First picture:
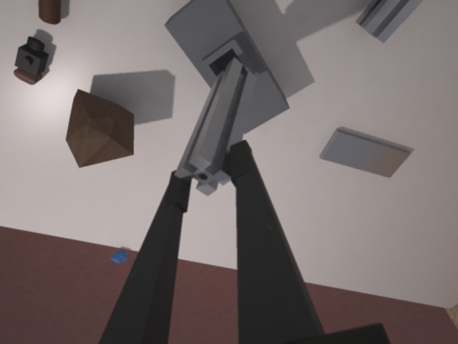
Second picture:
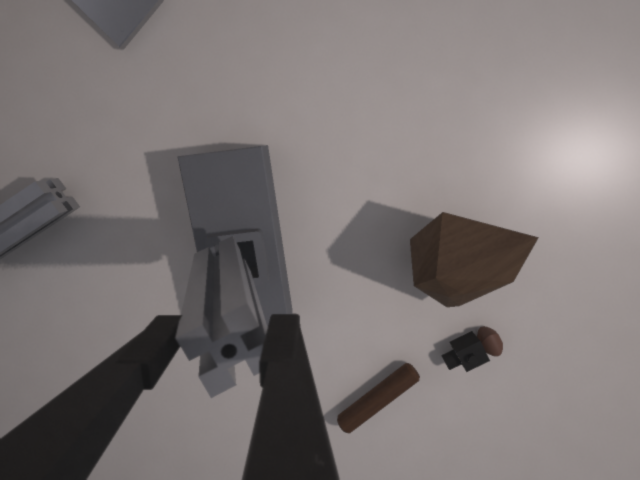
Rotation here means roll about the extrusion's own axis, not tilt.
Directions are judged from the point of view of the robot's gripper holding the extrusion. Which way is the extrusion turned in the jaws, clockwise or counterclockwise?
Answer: Counterclockwise
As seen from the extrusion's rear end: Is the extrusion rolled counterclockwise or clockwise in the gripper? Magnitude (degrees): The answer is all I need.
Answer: Counterclockwise, 22.6°
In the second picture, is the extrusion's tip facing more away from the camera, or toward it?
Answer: Away
